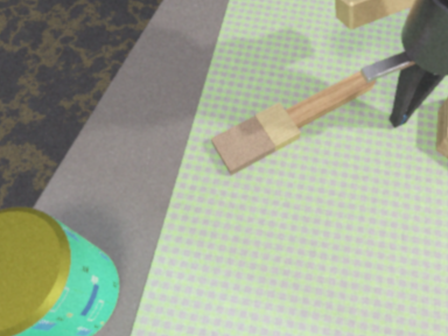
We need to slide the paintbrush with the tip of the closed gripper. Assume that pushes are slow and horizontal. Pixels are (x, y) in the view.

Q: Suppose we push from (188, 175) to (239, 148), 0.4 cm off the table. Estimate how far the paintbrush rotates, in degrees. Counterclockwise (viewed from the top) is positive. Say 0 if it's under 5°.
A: 0

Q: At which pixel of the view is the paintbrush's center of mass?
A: (289, 120)

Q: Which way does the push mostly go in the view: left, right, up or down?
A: right
